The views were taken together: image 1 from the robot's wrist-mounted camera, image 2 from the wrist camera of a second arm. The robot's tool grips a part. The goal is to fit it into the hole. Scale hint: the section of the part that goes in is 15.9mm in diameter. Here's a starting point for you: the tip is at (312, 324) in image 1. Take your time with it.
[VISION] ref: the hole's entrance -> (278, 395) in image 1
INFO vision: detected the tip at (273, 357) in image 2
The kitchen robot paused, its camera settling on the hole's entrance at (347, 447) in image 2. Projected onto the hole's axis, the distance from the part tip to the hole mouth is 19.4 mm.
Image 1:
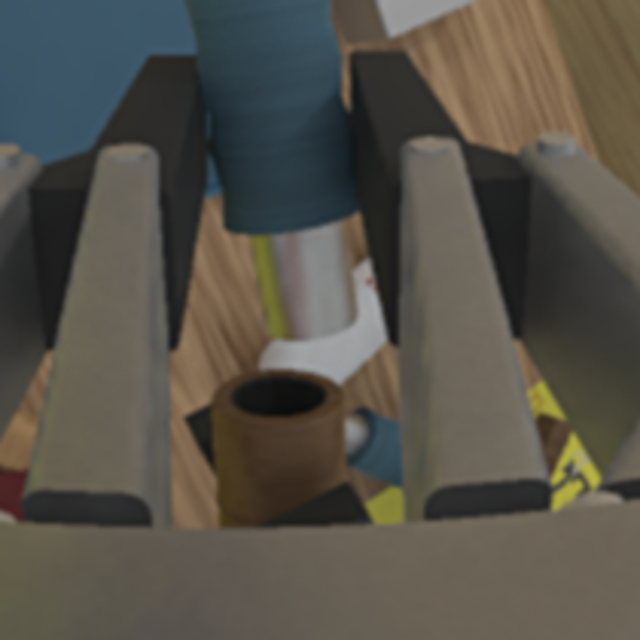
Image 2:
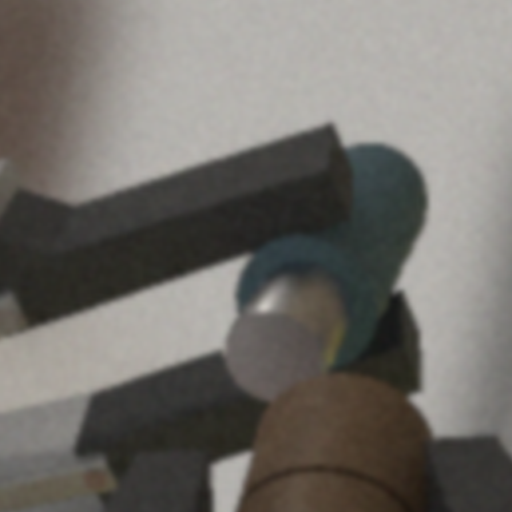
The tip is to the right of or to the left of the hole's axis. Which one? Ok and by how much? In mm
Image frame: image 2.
Left, 13 mm

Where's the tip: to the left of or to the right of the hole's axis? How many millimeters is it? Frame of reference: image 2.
Left, 13 mm

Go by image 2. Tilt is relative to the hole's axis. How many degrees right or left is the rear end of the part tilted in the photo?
7° right.

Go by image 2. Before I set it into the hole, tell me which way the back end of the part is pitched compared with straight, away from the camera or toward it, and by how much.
Away from the camera by 5°

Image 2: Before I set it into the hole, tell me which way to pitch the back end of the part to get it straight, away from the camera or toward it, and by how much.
Toward the camera by 5°
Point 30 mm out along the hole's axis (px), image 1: (274, 244)
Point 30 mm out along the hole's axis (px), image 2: (369, 334)
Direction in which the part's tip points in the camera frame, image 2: [-0.23, 0.39, -0.89]
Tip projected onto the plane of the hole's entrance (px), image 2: (250, 432)
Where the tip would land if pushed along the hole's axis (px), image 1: (314, 424)
